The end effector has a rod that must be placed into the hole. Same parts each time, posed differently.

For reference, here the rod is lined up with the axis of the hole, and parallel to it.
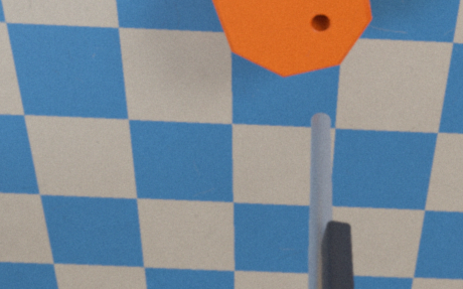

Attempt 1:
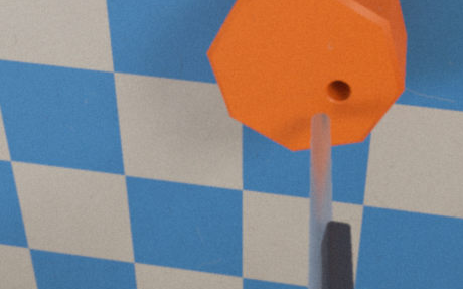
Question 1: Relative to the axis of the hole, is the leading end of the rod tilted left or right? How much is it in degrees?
left, 7°
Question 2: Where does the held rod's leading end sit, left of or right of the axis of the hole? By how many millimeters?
left, 2.5 mm
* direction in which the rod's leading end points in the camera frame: [0.01, -0.51, 0.86]

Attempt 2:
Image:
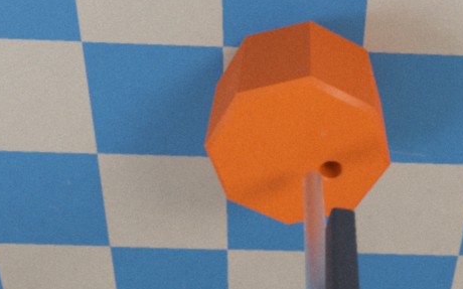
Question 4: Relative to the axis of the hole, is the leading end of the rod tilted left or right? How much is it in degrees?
left, 1°
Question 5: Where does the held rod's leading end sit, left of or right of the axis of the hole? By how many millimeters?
left, 4.3 mm
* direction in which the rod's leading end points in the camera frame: [-0.02, -0.22, 0.97]

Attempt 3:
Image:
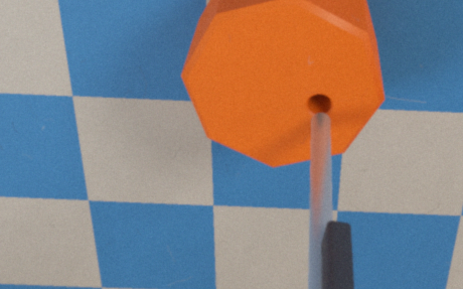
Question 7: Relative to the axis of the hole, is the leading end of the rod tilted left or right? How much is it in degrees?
0°
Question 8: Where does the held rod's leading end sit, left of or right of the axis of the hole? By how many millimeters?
right, 0.3 mm
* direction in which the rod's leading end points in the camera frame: [0.01, -0.51, 0.86]

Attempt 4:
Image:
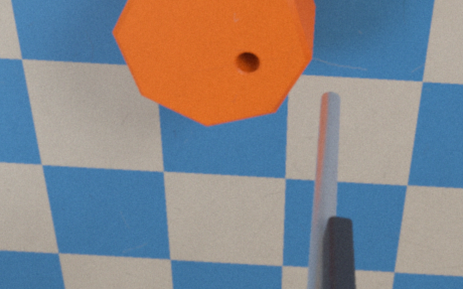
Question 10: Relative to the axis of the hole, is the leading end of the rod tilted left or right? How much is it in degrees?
right, 1°
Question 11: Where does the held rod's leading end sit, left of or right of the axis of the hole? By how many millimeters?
right, 18.4 mm
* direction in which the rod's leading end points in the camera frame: [0.06, -0.61, 0.79]

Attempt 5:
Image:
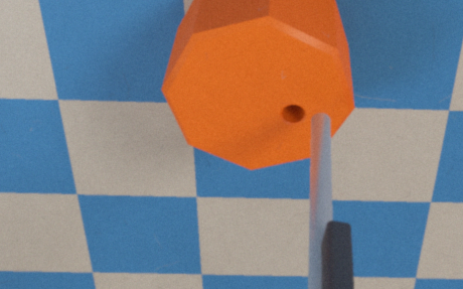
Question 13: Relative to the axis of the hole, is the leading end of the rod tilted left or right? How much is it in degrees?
right, 1°
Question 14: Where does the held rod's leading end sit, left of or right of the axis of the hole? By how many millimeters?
right, 6.0 mm
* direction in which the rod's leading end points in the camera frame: [0.01, -0.51, 0.86]

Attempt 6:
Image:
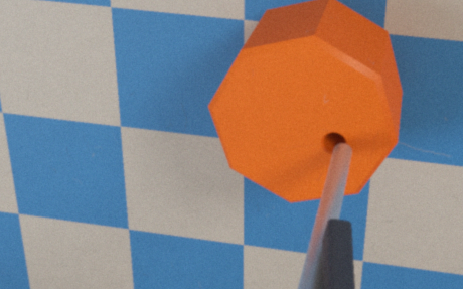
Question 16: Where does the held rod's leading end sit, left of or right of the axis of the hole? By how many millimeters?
right, 2.2 mm
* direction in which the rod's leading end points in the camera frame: [0.14, -0.33, 0.93]

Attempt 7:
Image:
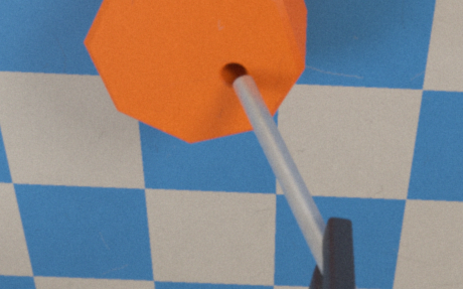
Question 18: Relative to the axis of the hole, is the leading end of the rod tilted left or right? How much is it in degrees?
left, 29°
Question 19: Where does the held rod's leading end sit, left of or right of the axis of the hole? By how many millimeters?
right, 2.0 mm
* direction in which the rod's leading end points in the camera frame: [-0.42, -0.73, 0.54]
